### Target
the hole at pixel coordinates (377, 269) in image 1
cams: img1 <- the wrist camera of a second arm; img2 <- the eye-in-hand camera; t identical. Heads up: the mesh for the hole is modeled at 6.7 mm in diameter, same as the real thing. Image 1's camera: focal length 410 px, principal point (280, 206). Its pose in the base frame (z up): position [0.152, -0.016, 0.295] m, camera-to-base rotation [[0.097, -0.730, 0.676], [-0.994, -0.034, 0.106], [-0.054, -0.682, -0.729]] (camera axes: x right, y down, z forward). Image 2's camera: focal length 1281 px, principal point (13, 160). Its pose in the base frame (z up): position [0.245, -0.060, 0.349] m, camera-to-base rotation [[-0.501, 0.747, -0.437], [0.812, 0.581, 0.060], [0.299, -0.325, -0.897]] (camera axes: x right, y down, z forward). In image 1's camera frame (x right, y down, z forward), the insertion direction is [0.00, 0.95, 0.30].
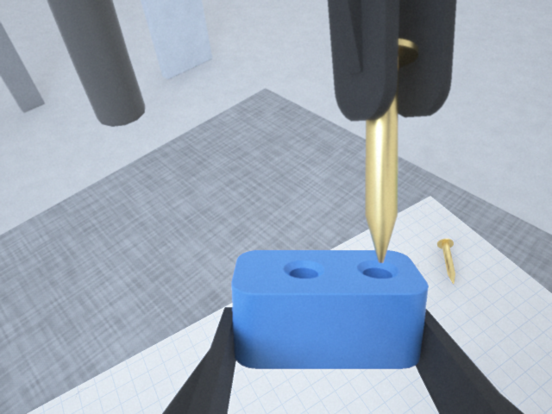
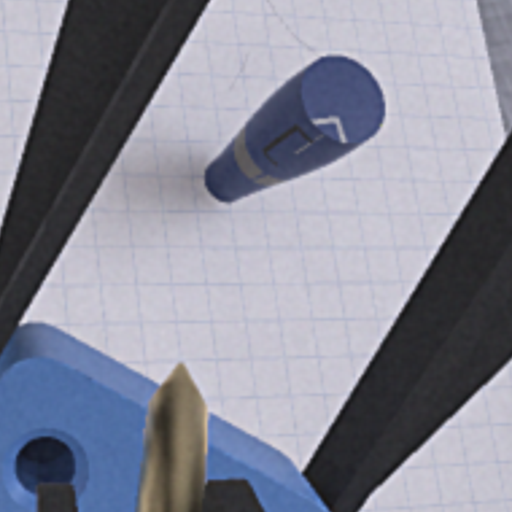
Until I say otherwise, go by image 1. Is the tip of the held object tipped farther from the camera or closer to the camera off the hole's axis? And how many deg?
19 degrees closer

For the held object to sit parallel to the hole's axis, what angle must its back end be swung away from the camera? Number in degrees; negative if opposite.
-19

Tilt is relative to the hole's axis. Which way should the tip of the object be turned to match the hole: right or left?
Left

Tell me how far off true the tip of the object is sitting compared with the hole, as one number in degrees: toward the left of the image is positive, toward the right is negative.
-4°

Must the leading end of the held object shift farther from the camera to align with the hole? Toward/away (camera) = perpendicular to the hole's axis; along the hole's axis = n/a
Yes
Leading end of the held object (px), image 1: (380, 262)
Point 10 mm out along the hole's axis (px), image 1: (381, 228)
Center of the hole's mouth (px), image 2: (45, 470)
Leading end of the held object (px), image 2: (181, 365)
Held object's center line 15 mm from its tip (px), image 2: (174, 451)
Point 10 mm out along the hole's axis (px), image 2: (49, 502)
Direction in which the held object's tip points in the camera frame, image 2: [0.16, -0.36, 0.92]
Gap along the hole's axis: 11 mm
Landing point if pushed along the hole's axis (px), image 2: (166, 341)
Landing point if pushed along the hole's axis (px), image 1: (376, 314)

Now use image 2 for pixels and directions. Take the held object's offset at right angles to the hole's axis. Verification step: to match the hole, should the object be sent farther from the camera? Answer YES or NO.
YES

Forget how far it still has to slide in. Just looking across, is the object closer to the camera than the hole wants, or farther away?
closer

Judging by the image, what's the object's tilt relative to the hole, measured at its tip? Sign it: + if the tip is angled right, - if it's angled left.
15°

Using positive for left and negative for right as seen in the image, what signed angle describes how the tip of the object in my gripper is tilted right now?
-15°
